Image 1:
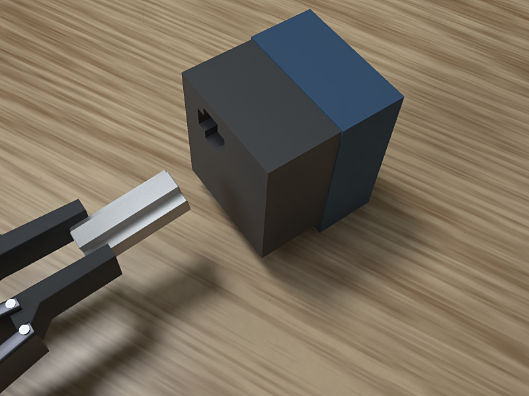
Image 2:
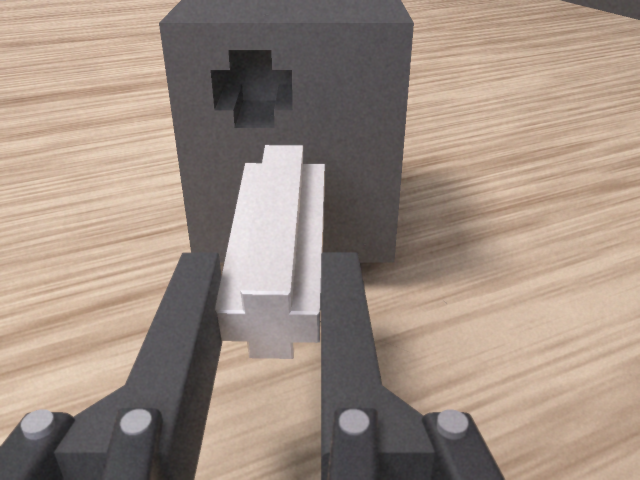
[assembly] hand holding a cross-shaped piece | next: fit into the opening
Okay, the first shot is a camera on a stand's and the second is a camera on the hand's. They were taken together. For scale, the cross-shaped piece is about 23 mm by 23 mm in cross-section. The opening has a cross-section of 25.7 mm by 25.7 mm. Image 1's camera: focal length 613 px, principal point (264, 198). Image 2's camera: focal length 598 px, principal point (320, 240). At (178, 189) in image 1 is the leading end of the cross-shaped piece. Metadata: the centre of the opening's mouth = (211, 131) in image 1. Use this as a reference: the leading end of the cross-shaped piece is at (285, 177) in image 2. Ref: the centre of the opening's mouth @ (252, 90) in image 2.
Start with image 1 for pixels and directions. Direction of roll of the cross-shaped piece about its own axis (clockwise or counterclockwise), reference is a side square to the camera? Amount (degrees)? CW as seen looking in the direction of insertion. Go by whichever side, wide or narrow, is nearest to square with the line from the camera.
Counterclockwise, 31°
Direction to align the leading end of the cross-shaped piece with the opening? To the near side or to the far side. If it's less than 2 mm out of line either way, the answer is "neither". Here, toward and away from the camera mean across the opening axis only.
Near side
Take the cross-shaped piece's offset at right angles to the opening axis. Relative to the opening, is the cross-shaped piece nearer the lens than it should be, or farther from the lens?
Farther
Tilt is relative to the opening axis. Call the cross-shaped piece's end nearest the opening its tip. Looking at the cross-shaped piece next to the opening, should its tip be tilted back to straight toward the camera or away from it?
Its tip should be tilted back away from the camera.
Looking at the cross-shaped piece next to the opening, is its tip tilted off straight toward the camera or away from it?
Its tip is tilted off toward the camera.
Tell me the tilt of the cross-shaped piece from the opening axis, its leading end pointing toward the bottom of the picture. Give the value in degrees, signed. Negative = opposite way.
-4
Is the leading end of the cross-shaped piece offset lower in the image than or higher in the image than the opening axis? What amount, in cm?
Lower, 1.88 cm
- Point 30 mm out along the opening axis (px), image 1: (162, 156)
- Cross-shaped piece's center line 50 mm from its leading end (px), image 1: (95, 240)
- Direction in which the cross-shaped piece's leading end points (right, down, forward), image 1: [0.82, -0.53, 0.19]
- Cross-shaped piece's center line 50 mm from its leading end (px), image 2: (271, 302)
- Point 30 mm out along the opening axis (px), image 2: (242, 125)
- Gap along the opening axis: 2.90 cm
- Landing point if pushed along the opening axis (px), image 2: (289, 138)
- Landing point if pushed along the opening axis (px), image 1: (223, 164)
